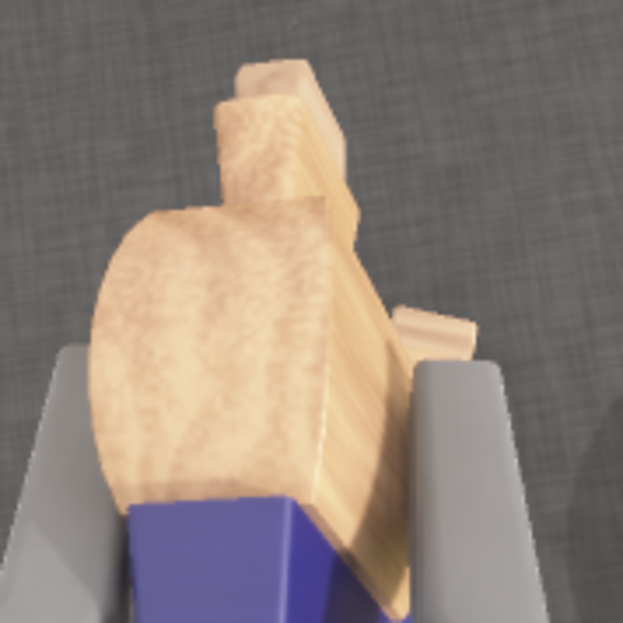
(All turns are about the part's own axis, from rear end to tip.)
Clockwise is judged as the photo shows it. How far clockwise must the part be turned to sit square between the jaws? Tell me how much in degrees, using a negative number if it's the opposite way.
17.0

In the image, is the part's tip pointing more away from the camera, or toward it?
Away
